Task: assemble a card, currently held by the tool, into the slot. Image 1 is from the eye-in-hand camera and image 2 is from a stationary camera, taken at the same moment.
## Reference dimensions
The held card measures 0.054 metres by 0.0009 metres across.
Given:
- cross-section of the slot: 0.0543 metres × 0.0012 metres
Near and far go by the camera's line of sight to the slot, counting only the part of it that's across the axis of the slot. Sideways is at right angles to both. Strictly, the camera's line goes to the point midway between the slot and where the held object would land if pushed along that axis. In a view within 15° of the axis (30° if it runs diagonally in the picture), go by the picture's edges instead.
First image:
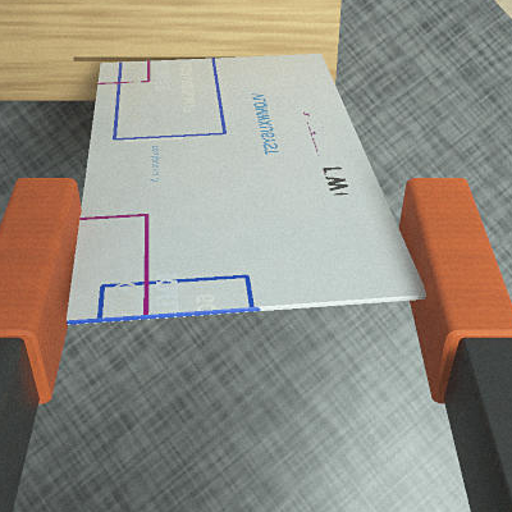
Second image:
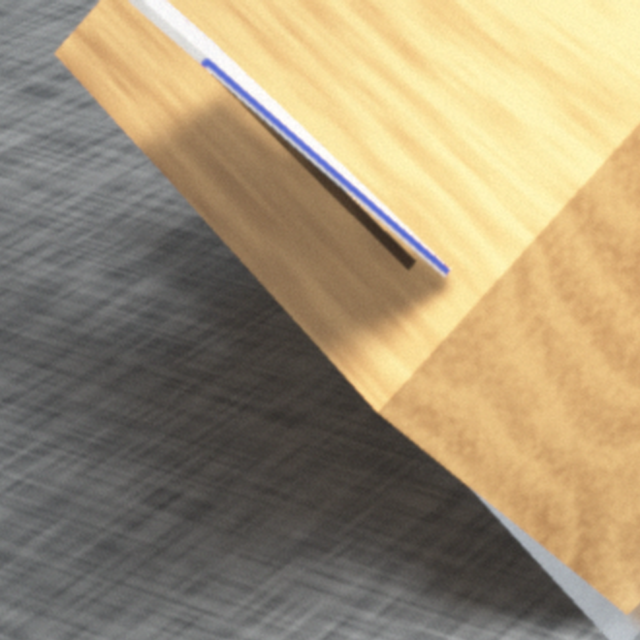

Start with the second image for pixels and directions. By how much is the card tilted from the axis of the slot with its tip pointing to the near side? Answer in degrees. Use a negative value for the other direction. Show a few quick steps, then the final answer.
Tip at [321, 151]
20 mm back along its center line: [194, 40]
If it were straight, that would be at [185, 33]
The difference has a component of 10.0 px to the near side
At about 5.03 px/mm, that's 10.0 / 5.03 = 2.0 mm
Its tail end leans asin(2.0 / 20) = 6° that way, so its tip points to the far side
So: -6
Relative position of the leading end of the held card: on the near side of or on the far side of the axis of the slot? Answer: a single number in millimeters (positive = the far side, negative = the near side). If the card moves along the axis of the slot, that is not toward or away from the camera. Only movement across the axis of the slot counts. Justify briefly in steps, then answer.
The second image: tip at [321, 151], slot at [305, 160]
The first image: tip at [212, 59], slot at [182, 59]
Let g be the gap along the axis, d the offset away from the second image's camera, and s the offset downward in the second image
s ≈ -1.7 mm
In the second image it looks -0.6 mm out along the axis: 0.85 g + 0.52 d = -0.6
In the first image it looks 7.3 mm across the axis (right is positive): -0.98 d + 0.21 s = 7.3
Solving: g = 4.1 mm, d = -7.8 mm
So: -7.8
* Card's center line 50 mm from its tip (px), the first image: [229, 174]
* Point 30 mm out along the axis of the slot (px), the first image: [172, 119]
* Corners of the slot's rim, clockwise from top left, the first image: [77, 57], [286, 57], [285, 61], [78, 61]
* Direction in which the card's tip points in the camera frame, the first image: [-0.10, -0.51, 0.85]
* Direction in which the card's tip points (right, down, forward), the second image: [0.60, 0.46, 0.65]
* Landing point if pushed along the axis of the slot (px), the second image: [347, 175]
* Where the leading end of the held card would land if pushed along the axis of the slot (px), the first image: [212, 52]
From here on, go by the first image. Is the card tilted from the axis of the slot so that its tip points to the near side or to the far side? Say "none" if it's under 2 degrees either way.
none
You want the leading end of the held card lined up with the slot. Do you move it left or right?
Left
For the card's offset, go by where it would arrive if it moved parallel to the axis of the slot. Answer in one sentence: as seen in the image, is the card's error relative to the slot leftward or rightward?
Its error is rightward.
